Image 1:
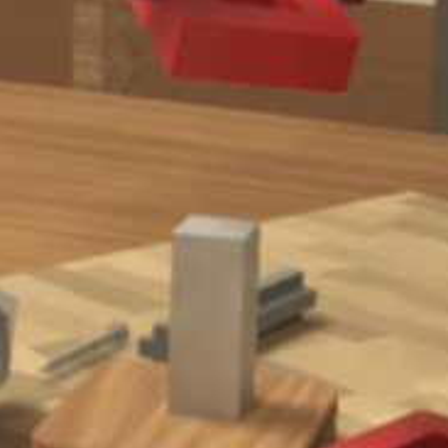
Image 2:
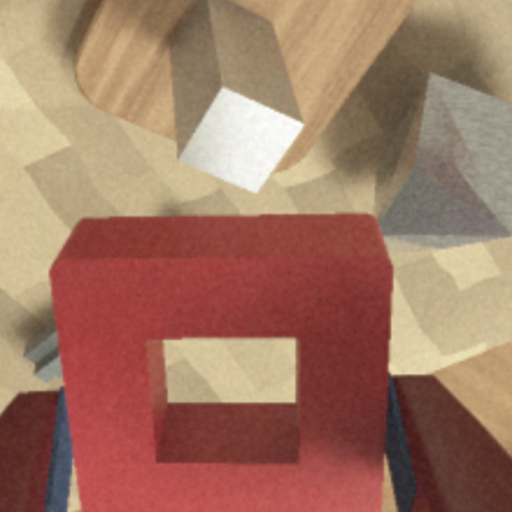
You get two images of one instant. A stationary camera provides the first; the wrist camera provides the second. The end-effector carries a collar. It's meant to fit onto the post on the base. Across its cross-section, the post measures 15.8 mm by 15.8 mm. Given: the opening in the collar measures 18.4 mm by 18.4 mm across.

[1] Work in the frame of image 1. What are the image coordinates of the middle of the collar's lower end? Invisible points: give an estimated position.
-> (235, 44)

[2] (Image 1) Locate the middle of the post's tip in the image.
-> (217, 227)

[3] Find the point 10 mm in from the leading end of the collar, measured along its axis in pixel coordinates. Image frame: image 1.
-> (246, 2)

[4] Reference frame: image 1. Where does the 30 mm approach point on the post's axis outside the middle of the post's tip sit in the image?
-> (221, 90)

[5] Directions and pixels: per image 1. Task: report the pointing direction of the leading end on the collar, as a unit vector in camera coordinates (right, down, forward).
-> [-0.24, 0.87, 0.42]

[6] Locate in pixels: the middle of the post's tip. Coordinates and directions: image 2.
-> (240, 142)

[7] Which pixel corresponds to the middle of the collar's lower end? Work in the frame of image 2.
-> (229, 347)

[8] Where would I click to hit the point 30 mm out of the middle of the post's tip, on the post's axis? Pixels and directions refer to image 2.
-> (262, 258)

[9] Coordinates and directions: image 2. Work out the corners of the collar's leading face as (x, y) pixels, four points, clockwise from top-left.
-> (72, 216), (379, 211), (369, 464), (102, 462)

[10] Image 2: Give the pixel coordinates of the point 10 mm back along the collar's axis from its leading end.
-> (225, 388)

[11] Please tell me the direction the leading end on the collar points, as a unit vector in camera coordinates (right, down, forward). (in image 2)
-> [0.06, -0.39, 0.92]

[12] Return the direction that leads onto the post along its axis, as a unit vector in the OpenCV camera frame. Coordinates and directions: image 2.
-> [-0.08, -0.63, 0.77]

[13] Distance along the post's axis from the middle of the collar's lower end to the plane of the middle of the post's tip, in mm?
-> 38.2 mm

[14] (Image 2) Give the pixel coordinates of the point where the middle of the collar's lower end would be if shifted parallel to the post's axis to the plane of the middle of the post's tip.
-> (209, 187)

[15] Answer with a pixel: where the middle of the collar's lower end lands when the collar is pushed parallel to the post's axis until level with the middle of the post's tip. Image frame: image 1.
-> (229, 215)

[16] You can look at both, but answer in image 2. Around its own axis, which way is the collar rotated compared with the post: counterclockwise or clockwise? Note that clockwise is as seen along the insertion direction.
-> counterclockwise

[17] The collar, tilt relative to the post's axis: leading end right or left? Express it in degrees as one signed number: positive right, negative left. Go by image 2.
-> 6

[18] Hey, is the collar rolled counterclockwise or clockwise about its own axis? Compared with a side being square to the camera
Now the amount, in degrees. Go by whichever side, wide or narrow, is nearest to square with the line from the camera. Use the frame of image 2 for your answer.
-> counterclockwise, 6 deg

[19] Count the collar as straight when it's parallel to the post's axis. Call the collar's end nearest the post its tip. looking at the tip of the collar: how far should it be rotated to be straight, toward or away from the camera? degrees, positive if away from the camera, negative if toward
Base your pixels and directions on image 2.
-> -17°

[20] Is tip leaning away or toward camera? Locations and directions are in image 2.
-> away

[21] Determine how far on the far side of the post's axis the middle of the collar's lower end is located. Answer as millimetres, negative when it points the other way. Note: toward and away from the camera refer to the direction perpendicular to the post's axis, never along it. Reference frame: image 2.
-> 8.2

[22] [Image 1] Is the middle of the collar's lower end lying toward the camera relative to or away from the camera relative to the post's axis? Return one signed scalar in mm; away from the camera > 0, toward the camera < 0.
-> 10.0

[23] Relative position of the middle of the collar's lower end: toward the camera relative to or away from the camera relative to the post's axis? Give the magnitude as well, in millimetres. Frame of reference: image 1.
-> away, 10.0 mm
